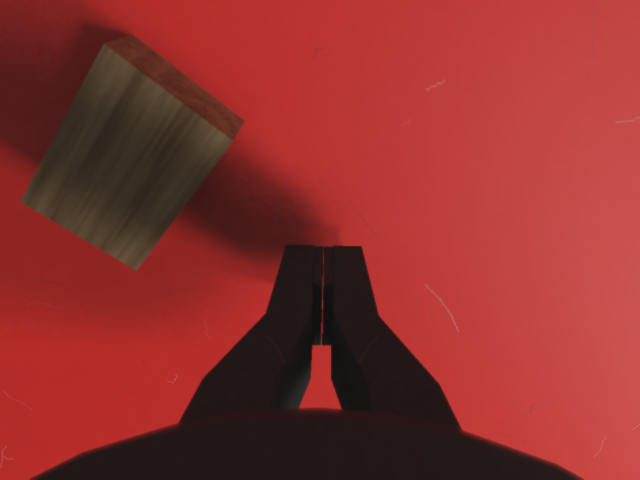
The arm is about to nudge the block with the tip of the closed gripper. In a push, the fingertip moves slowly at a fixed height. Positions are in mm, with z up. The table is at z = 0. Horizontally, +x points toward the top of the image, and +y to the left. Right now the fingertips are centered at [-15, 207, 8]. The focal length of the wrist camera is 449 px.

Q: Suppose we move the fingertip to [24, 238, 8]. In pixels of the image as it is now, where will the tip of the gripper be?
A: [193, 137]

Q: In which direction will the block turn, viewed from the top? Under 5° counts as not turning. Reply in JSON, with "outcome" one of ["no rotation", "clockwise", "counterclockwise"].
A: {"outcome": "counterclockwise"}
